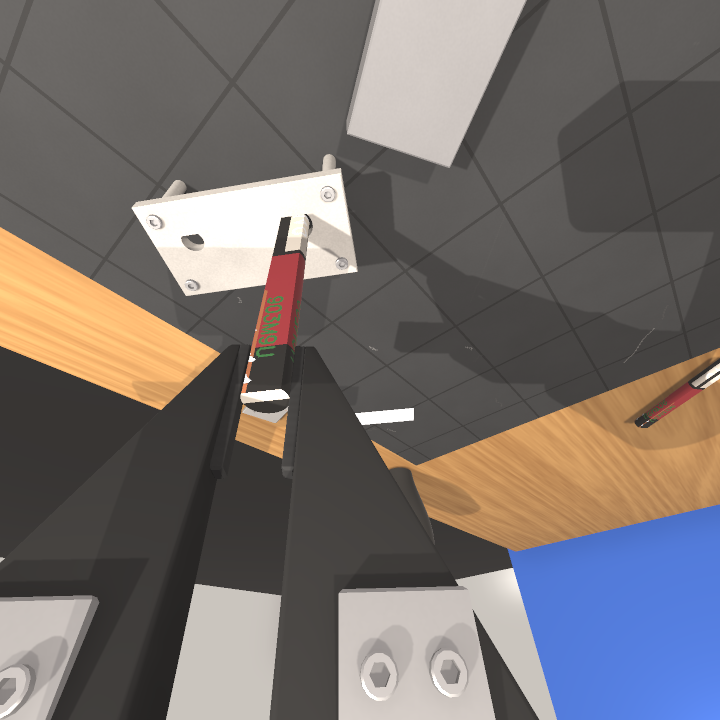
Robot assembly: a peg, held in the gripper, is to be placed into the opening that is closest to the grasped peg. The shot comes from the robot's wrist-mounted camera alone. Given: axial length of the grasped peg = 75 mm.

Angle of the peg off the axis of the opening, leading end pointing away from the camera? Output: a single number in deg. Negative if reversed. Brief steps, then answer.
Leading end at (295, 223)
50 mm back along its center line: (279, 319)
If it were straight, that would be at (279, 319)
The difference has a component of 0.0 px toward the camera
At about 2.92 px/mm, that's 0.0 / 2.92 = 0.0 mm
Its rear end leans asin(0.0 / 50) = 0° that way
=> 0
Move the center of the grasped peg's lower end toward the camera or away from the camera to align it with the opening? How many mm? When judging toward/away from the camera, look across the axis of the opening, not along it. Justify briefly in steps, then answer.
Leading end at (295, 223), opening at (296, 225)
Gap along the axis ≈ 3.5 mm
Pushed straight in, it lands at (295, 219)
Its miss has a component of 5.8 px toward the camera
Scale that way ≈ 2.62 px/mm
Offset = 5.8 / 2.62 = 2.2 mm
=> Away, 2.2 mm
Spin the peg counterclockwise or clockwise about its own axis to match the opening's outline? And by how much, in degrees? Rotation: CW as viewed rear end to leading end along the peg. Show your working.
Across its leading end, its midline runs from (281, 225) to (309, 221)
Matched to the opening, that would run from (281, 226) to (309, 221)
So it's rolled about 1° clockwise
=> Counterclockwise, 1 deg
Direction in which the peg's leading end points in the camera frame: [-0.03, -0.74, 0.67]
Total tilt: 0 deg
